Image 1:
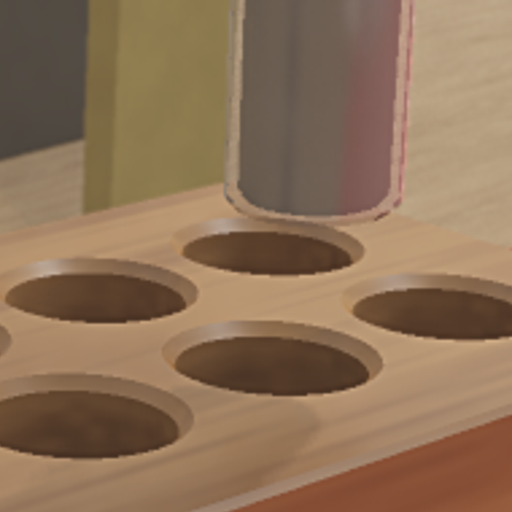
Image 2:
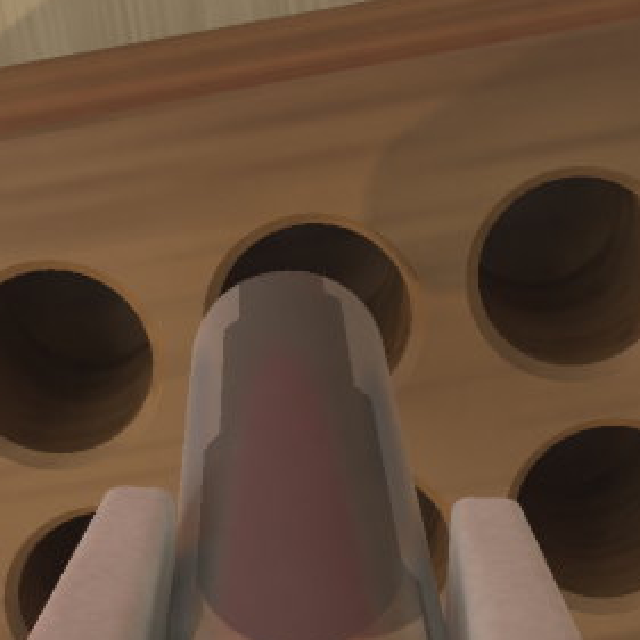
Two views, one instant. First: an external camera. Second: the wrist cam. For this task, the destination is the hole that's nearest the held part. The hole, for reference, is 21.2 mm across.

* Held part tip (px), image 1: [312, 204]
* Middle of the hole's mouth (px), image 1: [272, 356]
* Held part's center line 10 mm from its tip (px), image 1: [317, 110]
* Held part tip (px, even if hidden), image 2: [288, 359]
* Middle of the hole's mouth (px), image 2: [314, 322]
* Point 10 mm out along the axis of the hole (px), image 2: [315, 350]
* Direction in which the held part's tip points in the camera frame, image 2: [-0.05, -0.34, 0.94]
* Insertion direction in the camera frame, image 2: [-0.02, -0.32, 0.95]
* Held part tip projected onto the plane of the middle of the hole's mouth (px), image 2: [288, 309]
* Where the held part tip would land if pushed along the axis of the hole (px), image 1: [300, 356]

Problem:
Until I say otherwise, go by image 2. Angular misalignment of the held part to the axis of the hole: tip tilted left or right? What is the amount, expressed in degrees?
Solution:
1° left

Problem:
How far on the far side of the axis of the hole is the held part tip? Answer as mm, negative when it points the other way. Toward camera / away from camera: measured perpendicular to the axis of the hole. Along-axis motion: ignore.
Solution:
-1.4

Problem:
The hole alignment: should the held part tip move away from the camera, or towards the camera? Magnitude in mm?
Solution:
1.4 mm away

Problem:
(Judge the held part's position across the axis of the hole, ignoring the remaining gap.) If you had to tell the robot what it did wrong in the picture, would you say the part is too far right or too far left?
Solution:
I'd say it's too far left.

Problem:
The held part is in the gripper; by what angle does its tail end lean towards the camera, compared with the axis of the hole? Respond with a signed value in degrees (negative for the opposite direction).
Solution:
-1
